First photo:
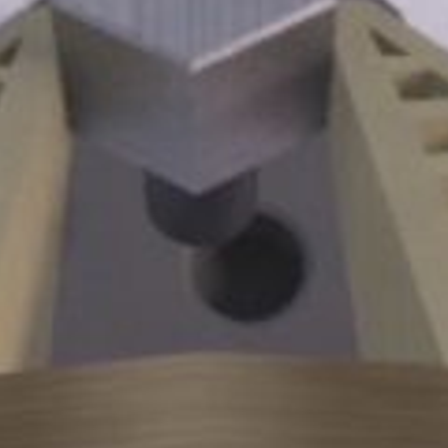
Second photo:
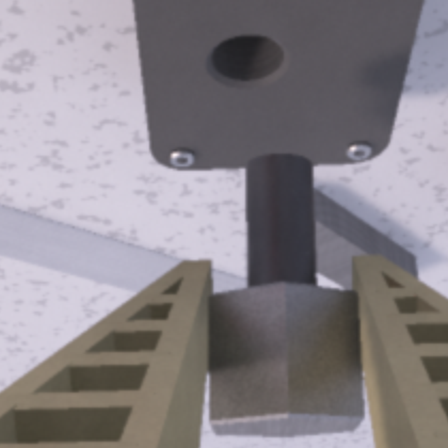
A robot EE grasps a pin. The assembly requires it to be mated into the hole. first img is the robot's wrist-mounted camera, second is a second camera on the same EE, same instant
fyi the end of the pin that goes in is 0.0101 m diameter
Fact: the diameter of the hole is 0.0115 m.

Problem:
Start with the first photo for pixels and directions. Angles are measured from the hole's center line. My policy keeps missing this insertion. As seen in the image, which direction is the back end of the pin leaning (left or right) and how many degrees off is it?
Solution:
Right, 5 degrees
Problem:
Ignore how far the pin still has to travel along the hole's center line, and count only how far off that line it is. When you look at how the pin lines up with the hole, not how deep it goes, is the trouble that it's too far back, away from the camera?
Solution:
Yes
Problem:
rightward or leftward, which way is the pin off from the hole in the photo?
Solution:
leftward
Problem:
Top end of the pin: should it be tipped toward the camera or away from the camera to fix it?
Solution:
toward
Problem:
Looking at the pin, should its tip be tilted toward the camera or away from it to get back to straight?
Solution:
away
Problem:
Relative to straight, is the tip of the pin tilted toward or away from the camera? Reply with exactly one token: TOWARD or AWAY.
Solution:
TOWARD
